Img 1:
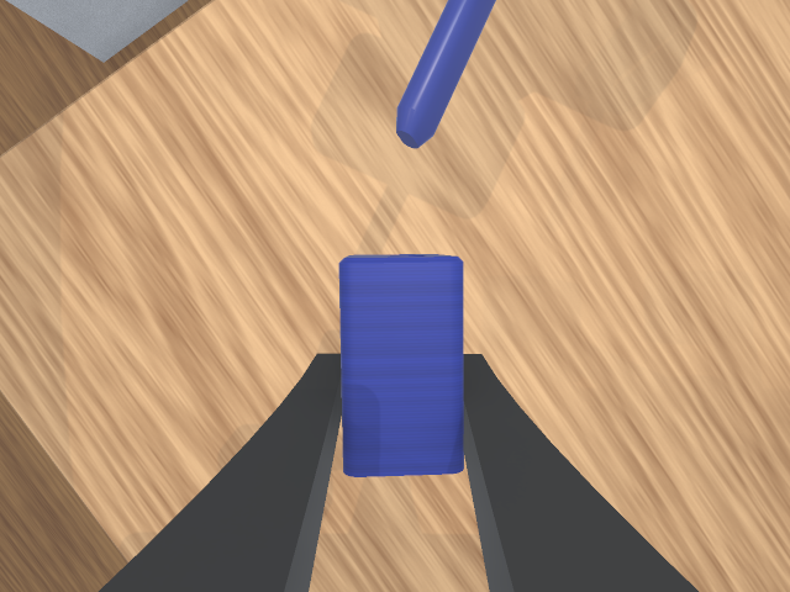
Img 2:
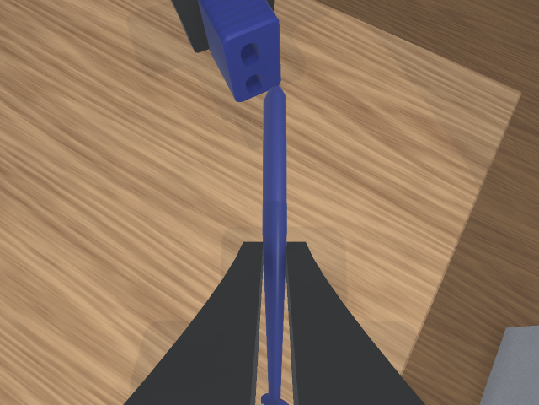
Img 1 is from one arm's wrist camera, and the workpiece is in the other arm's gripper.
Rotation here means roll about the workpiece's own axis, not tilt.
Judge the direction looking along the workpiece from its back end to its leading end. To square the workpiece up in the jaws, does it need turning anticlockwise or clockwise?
Anticlockwise

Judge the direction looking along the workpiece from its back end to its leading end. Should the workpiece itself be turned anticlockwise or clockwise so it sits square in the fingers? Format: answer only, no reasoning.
Anticlockwise
